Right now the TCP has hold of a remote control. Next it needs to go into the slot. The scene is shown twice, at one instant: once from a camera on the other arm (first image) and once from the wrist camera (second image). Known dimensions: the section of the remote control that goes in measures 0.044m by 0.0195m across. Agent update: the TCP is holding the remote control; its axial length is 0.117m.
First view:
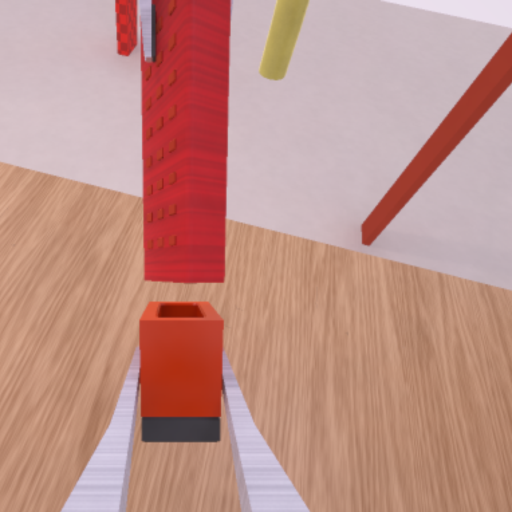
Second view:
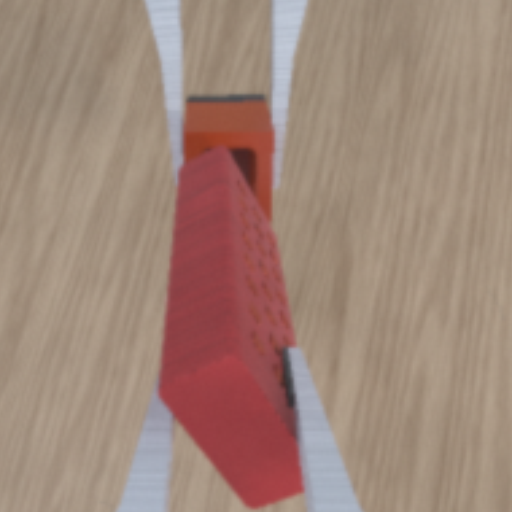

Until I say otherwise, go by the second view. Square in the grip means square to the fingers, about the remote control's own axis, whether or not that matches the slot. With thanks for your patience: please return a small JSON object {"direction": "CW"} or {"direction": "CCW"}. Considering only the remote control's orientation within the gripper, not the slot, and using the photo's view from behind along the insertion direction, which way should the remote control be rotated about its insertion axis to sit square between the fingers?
{"direction": "CW"}
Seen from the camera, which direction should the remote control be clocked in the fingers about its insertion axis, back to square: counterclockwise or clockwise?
clockwise
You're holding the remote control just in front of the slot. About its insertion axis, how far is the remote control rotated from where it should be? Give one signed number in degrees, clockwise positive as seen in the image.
-28.2°
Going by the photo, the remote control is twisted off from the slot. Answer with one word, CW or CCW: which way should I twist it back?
CW
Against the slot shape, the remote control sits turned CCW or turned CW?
CCW
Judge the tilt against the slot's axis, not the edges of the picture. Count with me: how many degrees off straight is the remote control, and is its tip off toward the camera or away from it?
2.1 degrees, toward the camera.
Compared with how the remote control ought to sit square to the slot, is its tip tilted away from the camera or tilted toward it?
Toward it
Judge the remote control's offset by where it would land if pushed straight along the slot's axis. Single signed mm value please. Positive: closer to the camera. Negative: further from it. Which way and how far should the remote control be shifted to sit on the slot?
-5.9
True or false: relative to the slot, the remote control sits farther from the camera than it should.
False
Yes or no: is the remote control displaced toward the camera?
Yes
